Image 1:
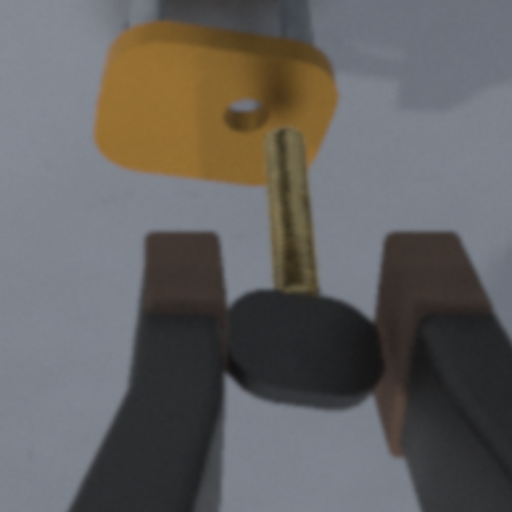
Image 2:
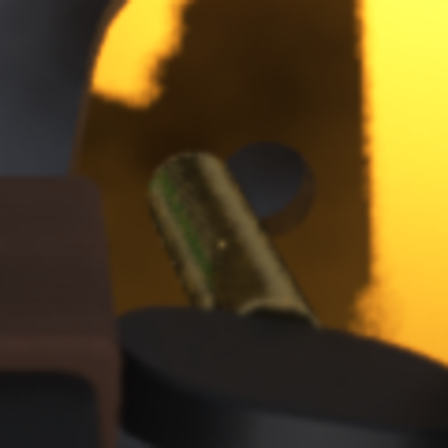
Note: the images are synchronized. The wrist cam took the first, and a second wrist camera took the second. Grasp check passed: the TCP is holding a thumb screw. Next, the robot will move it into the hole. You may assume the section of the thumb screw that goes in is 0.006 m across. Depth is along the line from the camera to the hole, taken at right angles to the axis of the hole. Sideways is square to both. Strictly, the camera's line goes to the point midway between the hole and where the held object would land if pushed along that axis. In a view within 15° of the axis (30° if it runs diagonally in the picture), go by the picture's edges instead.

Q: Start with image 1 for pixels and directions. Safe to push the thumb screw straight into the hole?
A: Not yet. Shift the thumb screw 5.1 mm left and 1.6 mm toward the camera. Then guide it straight in.
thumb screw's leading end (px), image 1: [284, 139]
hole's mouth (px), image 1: [246, 116]
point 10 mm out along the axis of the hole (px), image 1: [250, 166]
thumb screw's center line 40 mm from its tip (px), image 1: [304, 382]
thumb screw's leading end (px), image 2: [192, 195]
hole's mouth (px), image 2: [265, 190]
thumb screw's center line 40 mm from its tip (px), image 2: [314, 433]
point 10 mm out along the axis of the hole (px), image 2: [289, 236]
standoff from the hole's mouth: 3.8 mm
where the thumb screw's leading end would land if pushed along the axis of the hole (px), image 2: [185, 178]
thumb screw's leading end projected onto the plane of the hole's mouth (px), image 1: [282, 121]

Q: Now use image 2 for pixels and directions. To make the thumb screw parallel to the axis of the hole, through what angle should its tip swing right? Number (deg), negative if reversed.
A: +1
